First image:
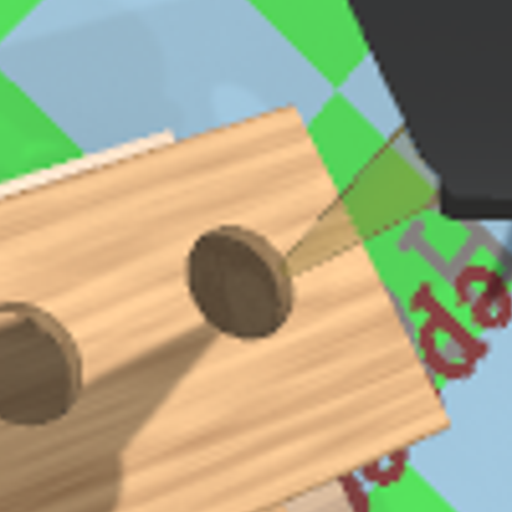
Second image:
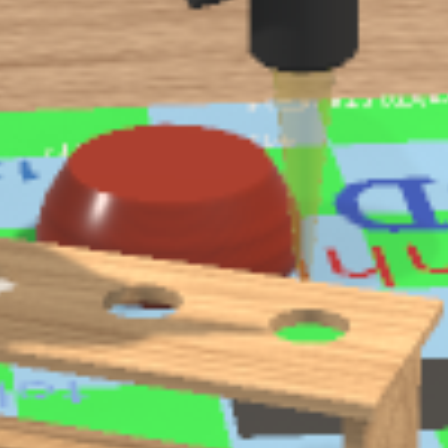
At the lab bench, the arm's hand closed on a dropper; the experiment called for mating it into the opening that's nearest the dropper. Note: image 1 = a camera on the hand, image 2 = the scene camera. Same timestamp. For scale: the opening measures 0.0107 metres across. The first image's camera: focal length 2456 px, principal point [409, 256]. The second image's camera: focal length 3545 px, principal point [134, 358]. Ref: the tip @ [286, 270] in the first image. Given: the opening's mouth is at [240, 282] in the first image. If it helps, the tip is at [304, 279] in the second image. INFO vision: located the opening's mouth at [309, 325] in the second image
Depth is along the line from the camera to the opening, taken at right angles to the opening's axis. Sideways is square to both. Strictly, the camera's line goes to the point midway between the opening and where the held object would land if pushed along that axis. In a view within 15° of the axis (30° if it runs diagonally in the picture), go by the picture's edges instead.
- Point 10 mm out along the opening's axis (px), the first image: [297, 241]
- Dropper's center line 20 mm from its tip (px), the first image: [404, 178]
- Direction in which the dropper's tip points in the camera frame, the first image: [-0.50, 0.36, 0.79]
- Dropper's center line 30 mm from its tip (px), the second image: [303, 59]
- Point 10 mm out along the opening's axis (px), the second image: [310, 256]
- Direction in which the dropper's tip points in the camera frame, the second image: [0.02, 0.91, 0.41]
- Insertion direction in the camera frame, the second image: [0.01, 0.90, 0.44]
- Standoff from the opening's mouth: 7.3 mm
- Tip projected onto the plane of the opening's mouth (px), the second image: [303, 330]
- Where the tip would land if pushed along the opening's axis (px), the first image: [245, 299]

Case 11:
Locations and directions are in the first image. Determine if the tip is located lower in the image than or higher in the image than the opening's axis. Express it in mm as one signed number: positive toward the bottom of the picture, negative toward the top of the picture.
1.4

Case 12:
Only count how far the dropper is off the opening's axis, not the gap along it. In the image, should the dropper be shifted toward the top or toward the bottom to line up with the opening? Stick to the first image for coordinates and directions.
Toward the top

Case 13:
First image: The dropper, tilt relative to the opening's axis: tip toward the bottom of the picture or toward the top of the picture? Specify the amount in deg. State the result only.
Down, 2 degrees
